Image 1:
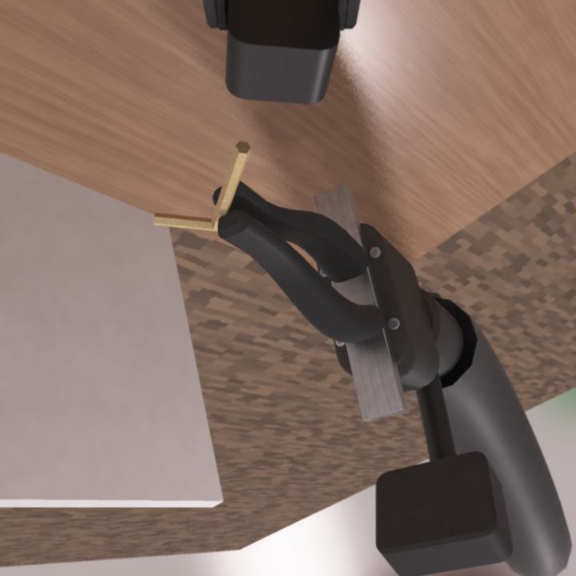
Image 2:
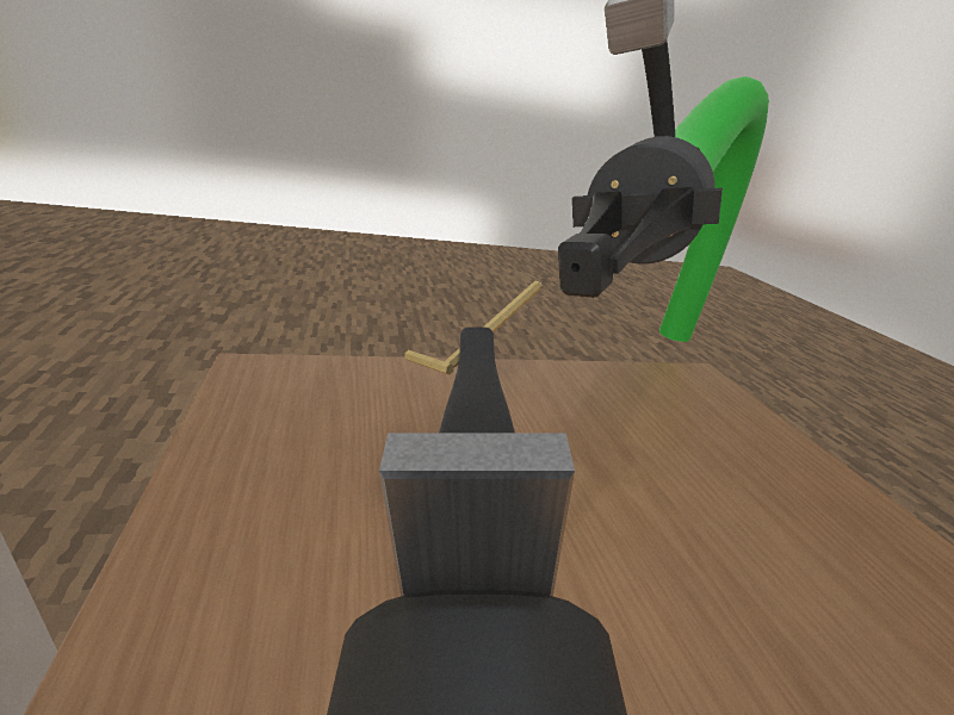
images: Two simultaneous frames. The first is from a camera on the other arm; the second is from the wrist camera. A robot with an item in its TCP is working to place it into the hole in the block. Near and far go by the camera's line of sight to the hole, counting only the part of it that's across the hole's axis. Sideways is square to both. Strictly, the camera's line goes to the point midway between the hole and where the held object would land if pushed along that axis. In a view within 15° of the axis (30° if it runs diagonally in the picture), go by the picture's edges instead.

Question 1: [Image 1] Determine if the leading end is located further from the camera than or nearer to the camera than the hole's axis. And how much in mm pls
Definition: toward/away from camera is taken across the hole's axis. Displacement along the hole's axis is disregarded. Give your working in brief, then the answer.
Image 1: leading end at [243, 147], hole at [272, 69]
Image 2: leading end at [538, 284], hole at [575, 267]
Let g be the gap along the axis, d the offset away from image 1's camera, and s the offset to the right in image 1
s ≈ -4.4 mm
In image 1 it looks 18.1 mm out along the axis: 0.69 g - 0.72 d - 0.02 s = 18.1
In image 2 it looks 15.3 mm out along the axis: 0.51 g + 0.46 d - 0.72 s = 15.3
Solving: g = 24.9 mm, d = -1.2 mm
So: nearer, 1.2 mm
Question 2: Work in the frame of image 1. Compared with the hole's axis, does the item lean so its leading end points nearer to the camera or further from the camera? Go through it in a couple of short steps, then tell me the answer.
Leading end at [243, 147]
50 mm back along its center line: [218, 219]
If it were straight, that would be at [234, 247]
The difference has a component of 24.6 px further from the camera
At about 2.84 px/mm, that's 24.6 / 2.84 = 8.7 mm
Its back end leans asin(8.7 / 50) = 10° that way, so its leading end points nearer to the camera
So: nearer
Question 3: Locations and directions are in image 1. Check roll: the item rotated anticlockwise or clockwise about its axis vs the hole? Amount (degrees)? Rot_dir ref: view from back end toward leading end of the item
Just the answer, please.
0 deg
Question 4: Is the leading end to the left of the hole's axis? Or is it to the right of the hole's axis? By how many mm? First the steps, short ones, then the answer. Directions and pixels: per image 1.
Leading end at [243, 147], hole at [272, 69]
Gap along the axis ≈ 24.8 mm
Pushed straight in, it lands at [249, 70]
Its miss has a component of 22.4 px to the left
Scale that way ≈ 5.07 px/mm
Offset = 22.4 / 5.07 = 4.4 mm
So: left, 4.4 mm
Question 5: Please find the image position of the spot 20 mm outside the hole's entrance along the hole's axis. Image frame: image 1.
[264, 132]
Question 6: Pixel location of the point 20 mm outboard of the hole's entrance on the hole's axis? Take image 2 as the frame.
[554, 283]
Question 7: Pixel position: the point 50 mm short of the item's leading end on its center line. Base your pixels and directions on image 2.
[456, 358]
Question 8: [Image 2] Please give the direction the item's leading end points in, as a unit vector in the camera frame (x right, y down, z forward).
[0.62, -0.58, 0.52]
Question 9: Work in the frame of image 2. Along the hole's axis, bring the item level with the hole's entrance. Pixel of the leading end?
[565, 264]
